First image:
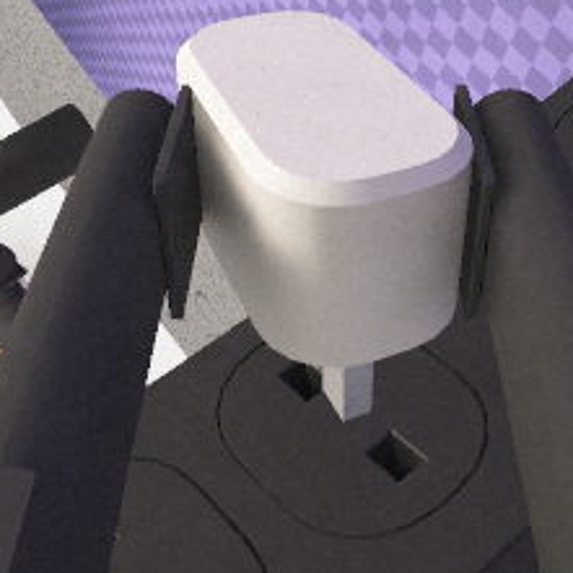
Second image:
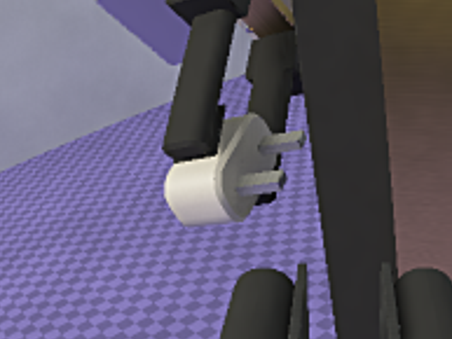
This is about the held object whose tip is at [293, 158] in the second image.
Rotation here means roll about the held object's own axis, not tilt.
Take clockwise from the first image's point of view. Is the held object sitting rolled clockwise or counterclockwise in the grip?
Counterclockwise
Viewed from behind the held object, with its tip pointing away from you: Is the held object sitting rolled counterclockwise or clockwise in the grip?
Counterclockwise
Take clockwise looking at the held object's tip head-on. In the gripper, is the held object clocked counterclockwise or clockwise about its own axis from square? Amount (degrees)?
Clockwise, 23.9°
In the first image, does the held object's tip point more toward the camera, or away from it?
Away
